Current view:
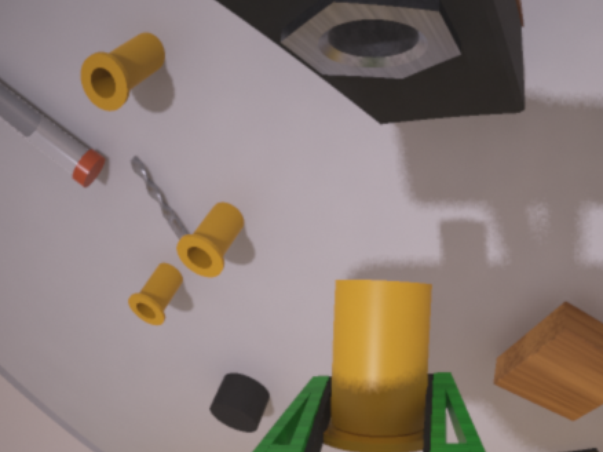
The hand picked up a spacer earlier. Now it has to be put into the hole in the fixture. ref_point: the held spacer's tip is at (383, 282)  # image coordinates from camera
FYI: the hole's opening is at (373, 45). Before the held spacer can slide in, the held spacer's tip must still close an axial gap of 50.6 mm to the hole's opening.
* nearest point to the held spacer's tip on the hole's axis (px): (369, 282)
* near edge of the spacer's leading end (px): (384, 280)
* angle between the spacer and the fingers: 65 degrees
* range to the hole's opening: 11.2 cm
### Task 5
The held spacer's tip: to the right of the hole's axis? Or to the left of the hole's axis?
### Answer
right
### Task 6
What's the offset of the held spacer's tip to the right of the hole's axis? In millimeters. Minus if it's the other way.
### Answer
3
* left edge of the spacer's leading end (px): (335, 280)
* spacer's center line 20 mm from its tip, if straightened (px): (385, 382)
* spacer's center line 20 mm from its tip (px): (379, 383)
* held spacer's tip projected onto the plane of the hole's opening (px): (386, 45)
